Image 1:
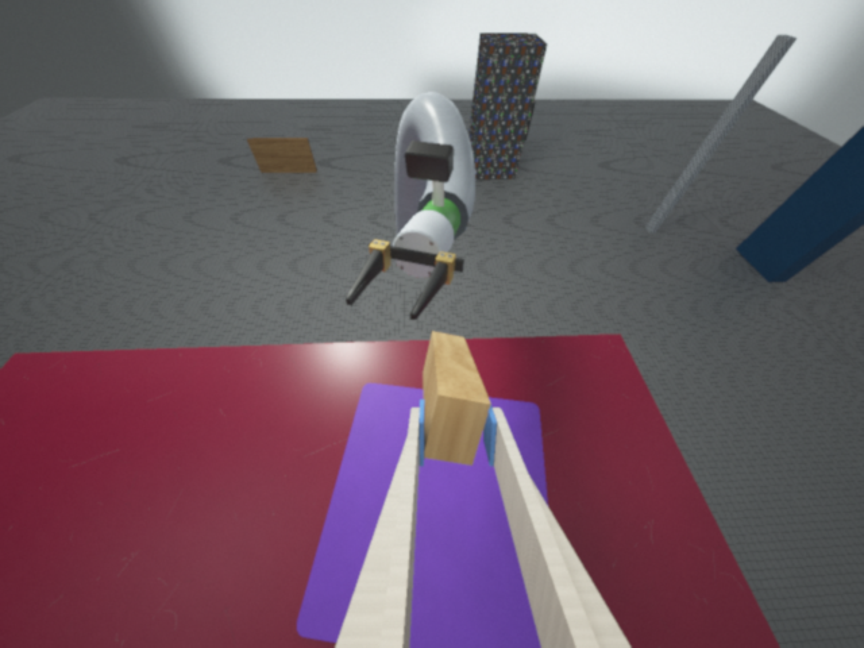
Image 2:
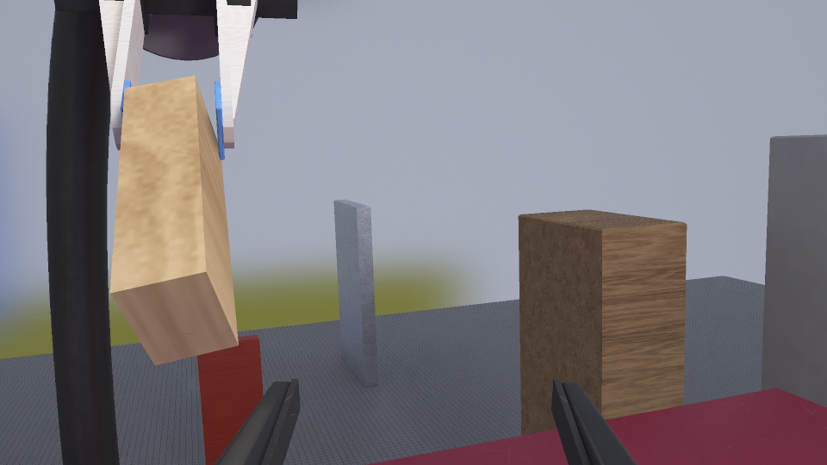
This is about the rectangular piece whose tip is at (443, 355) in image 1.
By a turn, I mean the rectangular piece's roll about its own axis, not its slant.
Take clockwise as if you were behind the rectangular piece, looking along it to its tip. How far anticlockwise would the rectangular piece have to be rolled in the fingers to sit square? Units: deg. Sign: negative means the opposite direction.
12

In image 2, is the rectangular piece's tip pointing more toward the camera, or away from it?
toward

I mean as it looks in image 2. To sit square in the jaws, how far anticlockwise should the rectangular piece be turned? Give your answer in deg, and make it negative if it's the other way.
-12

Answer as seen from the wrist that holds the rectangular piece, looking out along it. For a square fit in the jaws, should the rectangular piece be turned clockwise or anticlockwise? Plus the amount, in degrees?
anticlockwise, 12°
